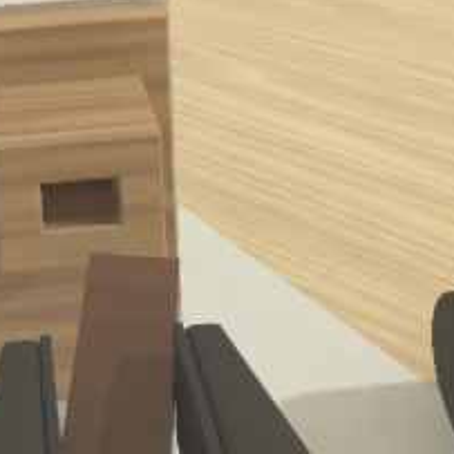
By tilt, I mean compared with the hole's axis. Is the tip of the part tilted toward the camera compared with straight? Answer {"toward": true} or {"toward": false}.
{"toward": true}

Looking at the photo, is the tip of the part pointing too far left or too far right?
It's pointing too far right.

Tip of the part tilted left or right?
Right

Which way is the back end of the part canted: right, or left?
It's canted left.

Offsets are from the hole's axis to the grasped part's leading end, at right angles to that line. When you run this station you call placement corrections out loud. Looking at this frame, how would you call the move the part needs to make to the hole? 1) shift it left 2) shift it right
1

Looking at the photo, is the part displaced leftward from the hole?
No
